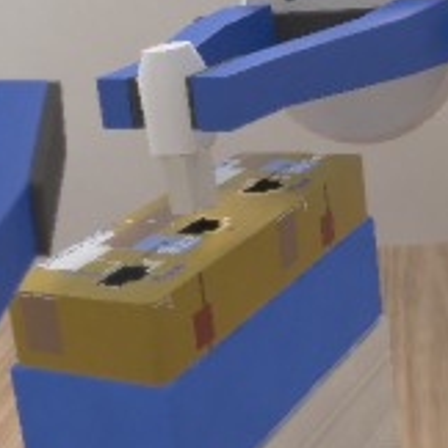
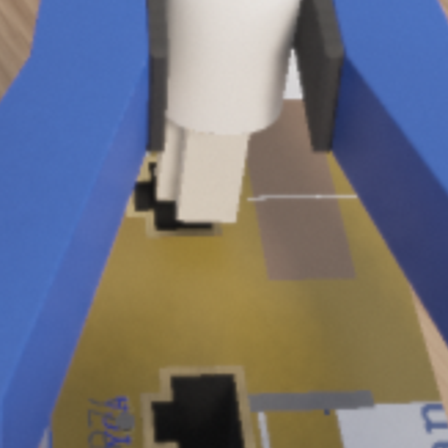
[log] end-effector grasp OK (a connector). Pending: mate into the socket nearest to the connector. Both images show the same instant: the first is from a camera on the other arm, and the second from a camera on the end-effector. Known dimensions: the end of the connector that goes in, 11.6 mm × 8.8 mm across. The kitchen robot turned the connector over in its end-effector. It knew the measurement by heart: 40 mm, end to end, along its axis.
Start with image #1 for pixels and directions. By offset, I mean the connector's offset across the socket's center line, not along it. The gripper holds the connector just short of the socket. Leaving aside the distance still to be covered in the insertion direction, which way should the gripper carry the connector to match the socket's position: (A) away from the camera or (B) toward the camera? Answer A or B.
B

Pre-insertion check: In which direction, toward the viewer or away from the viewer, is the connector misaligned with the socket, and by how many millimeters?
Away from the viewer, 4 mm

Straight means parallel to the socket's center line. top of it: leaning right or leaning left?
left

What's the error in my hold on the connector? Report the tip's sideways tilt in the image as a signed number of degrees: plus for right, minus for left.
2.7°

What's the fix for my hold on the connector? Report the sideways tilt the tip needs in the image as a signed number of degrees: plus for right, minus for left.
-2.7°
